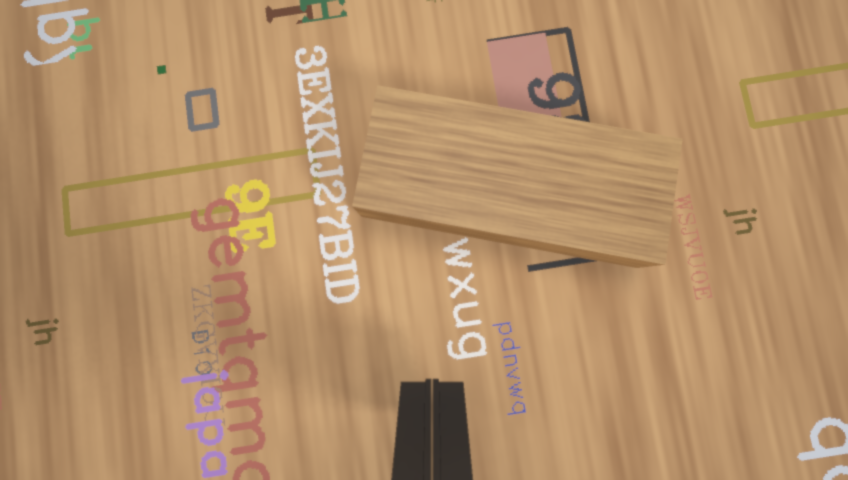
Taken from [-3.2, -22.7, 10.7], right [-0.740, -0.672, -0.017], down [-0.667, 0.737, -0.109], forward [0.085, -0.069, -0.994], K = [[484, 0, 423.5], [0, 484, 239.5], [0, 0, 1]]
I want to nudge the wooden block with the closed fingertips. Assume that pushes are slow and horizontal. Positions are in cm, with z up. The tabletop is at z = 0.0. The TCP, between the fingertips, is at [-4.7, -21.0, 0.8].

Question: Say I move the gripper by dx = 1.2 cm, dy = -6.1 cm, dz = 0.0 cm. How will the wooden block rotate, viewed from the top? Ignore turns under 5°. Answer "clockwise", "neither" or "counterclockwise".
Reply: counterclockwise
